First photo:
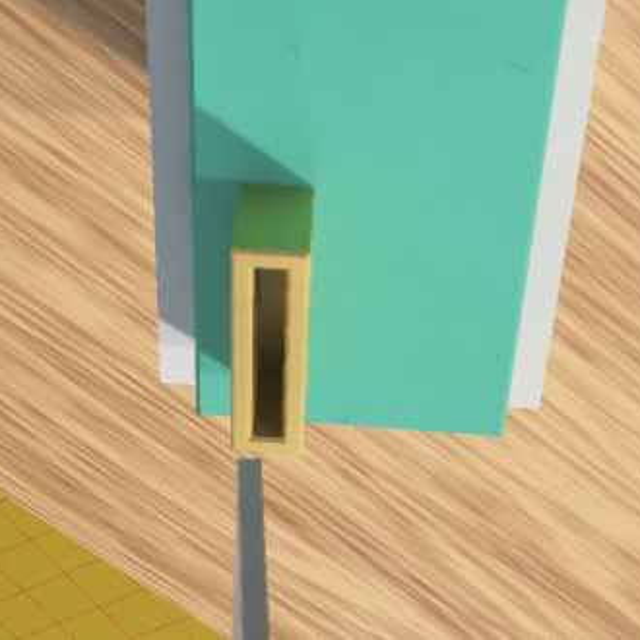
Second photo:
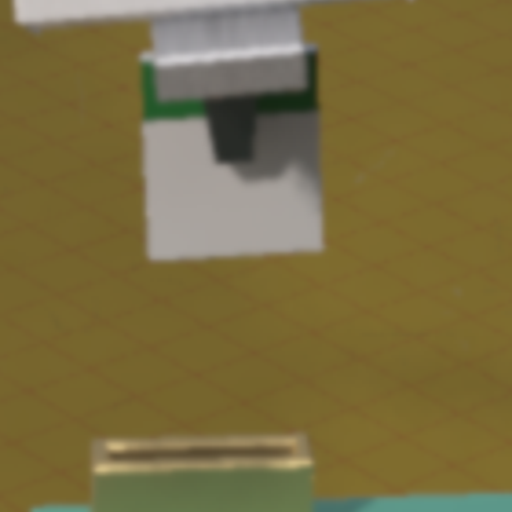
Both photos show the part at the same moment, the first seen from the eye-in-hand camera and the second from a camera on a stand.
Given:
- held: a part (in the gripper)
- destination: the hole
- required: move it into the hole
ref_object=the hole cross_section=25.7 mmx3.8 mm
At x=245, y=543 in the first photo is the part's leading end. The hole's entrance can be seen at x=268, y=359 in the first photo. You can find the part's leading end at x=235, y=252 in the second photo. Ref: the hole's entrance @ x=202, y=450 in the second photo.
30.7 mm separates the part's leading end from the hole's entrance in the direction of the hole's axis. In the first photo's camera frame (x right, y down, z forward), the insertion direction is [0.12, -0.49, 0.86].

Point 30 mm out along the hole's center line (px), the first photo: x=246, y=566
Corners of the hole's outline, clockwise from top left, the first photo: x=252, y=269, x=286, y=271, x=282, y=441, x=251, y=438
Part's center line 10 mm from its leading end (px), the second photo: x=233, y=190
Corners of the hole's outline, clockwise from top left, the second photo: x=110, y=446, x=292, y=441, x=294, y=454, x=111, y=459
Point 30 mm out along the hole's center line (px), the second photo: x=207, y=257
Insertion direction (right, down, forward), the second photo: [-0.06, 0.95, 0.32]
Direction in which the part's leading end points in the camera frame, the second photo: [-0.01, 0.90, 0.43]
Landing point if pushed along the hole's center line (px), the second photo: x=230, y=449
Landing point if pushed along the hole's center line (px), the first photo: x=268, y=332
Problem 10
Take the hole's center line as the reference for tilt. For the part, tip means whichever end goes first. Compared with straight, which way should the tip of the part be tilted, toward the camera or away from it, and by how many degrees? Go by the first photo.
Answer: Away from the camera, 3.1°
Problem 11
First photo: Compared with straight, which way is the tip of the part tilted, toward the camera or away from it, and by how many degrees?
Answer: Toward the camera, 3.1°
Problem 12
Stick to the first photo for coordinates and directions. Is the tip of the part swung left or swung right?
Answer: It's swung left.
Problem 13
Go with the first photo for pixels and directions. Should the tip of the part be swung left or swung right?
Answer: It should be swung right.
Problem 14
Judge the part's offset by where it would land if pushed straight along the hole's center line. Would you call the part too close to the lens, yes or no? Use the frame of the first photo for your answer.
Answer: Yes
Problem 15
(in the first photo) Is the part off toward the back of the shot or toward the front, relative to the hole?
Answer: Toward the front
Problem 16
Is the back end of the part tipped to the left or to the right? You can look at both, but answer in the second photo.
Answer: left
